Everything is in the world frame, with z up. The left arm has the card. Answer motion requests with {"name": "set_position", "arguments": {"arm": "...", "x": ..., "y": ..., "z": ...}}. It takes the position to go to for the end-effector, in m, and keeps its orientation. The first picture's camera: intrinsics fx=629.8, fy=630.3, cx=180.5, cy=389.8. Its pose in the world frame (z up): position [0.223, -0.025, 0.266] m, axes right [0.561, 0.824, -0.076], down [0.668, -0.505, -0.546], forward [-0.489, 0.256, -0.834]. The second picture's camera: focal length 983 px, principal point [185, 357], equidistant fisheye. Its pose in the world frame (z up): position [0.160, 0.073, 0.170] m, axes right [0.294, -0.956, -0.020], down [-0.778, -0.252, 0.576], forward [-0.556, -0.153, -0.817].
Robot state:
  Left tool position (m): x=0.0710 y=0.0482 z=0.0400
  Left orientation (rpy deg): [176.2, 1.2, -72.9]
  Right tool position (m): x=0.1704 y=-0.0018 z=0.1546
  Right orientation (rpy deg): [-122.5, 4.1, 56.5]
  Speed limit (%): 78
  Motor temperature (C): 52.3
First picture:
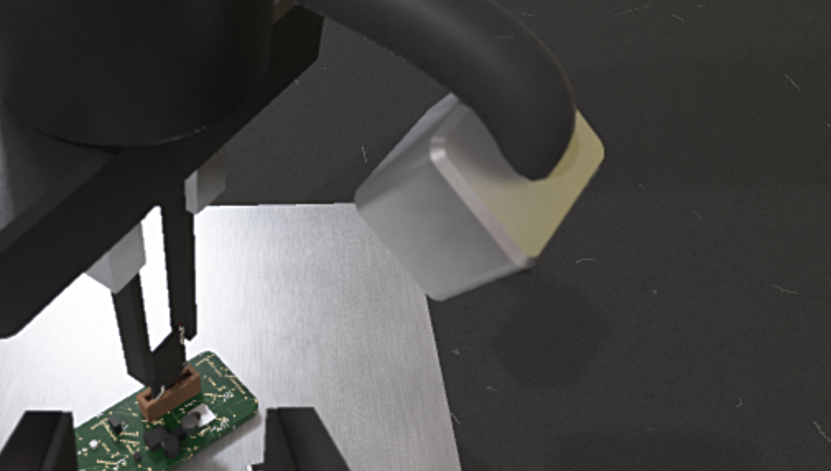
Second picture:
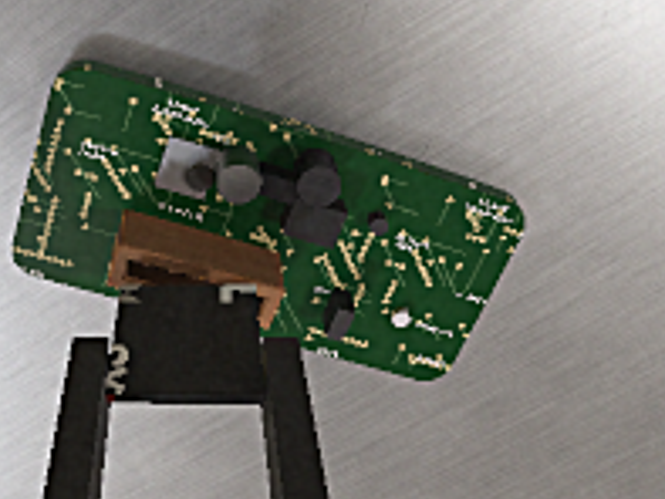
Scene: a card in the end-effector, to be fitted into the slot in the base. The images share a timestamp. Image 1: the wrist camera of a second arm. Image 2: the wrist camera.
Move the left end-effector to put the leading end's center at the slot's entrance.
{"name": "set_position", "arguments": {"arm": "left", "x": 0.0710, "y": 0.0468, "z": 0.0389}}
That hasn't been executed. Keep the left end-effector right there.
{"name": "set_position", "arguments": {"arm": "left", "x": 0.0710, "y": 0.0482, "z": 0.0400}}
